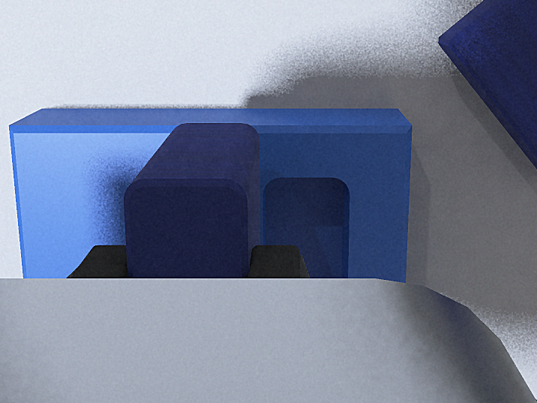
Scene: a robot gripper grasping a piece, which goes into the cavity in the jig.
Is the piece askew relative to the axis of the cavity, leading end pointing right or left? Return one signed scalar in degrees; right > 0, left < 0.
0
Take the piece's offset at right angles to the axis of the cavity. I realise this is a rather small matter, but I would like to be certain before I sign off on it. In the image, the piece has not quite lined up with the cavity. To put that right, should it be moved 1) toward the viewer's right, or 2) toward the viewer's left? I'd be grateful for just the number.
1
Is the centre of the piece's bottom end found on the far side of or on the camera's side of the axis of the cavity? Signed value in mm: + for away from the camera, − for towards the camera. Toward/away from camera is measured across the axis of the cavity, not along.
-13.4
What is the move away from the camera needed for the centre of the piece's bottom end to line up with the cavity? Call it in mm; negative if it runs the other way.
13.4
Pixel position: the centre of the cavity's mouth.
(305, 279)
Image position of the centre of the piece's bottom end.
(217, 234)
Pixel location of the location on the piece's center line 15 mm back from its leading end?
(209, 261)
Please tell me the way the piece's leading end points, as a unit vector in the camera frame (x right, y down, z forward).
[0.00, -0.25, 0.97]
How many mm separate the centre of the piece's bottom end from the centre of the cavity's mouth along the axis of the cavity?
13.2 mm
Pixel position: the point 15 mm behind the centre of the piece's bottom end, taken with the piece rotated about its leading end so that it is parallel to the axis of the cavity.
(209, 261)
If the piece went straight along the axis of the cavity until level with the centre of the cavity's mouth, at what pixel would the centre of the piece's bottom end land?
(223, 214)
